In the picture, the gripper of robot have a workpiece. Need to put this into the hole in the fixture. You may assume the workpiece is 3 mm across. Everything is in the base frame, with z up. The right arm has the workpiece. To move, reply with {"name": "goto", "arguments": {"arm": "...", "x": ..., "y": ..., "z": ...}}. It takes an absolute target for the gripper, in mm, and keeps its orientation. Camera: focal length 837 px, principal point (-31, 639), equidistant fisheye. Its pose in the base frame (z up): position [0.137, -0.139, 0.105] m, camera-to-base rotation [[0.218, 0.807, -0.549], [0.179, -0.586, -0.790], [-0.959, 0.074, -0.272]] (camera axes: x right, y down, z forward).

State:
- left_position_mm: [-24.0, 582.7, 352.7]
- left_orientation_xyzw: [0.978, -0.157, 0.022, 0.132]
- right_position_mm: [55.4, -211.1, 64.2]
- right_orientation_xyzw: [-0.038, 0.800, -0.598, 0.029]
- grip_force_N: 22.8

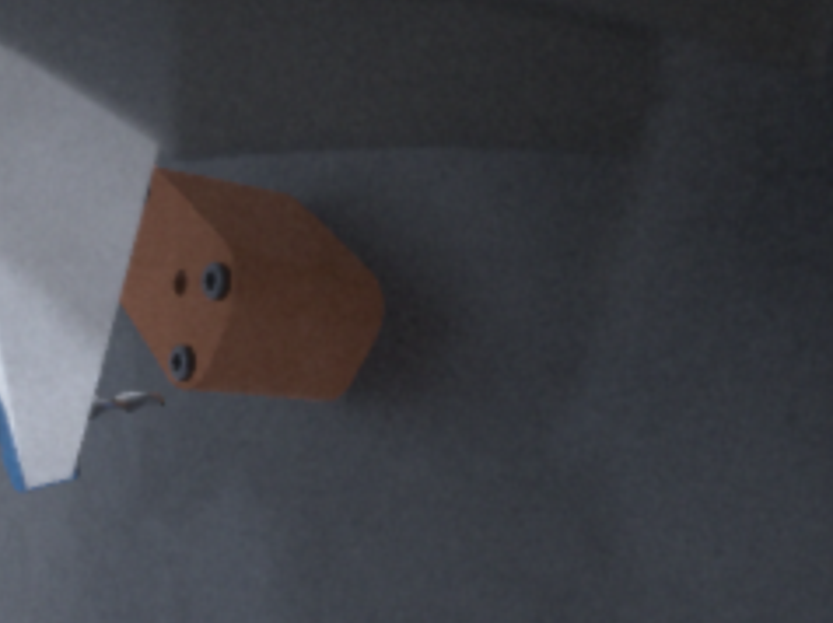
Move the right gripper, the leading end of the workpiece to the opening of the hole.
{"name": "goto", "arguments": {"arm": "right", "x": 36.4, "y": -201.4, "z": 55.6}}
